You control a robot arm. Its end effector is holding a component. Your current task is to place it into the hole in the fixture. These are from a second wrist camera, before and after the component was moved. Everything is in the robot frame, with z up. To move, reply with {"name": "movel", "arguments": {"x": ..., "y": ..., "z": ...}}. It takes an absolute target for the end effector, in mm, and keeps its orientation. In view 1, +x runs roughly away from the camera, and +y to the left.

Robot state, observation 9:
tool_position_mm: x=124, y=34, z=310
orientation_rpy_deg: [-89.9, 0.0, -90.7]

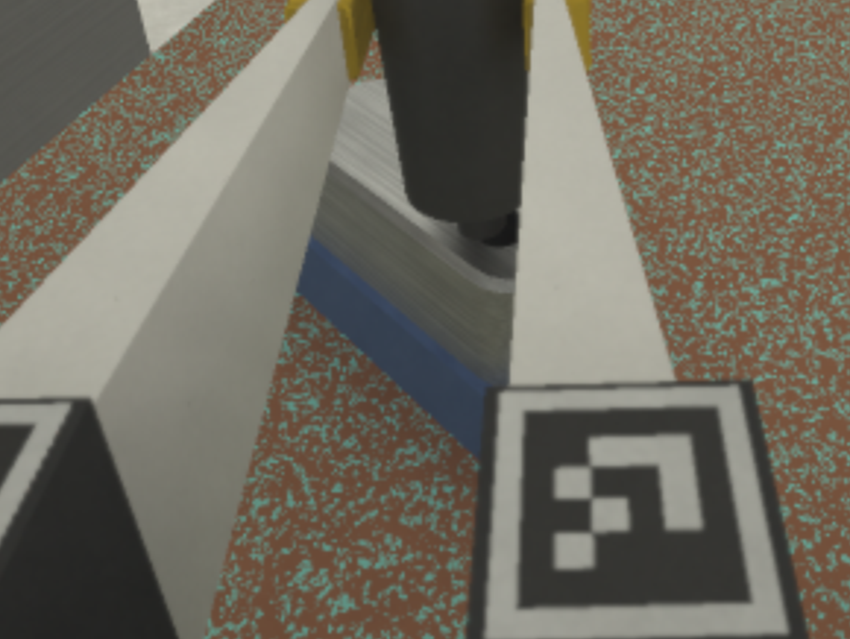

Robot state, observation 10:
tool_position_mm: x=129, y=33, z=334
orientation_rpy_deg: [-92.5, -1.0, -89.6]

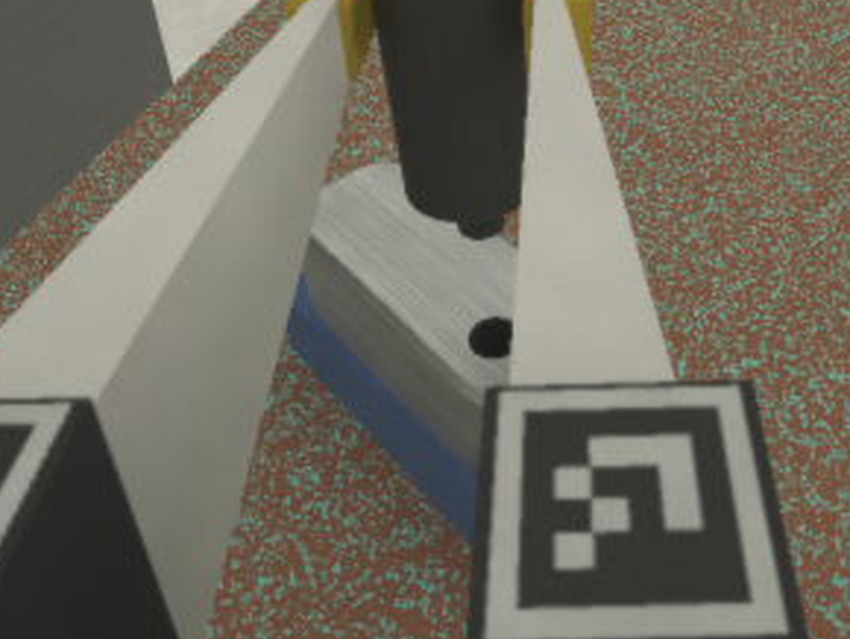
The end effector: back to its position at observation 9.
{"name": "movel", "arguments": {"x": 124, "y": 34, "z": 310}}
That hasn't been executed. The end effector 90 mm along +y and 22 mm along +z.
{"name": "movel", "arguments": {"x": 129, "y": 123, "z": 356}}
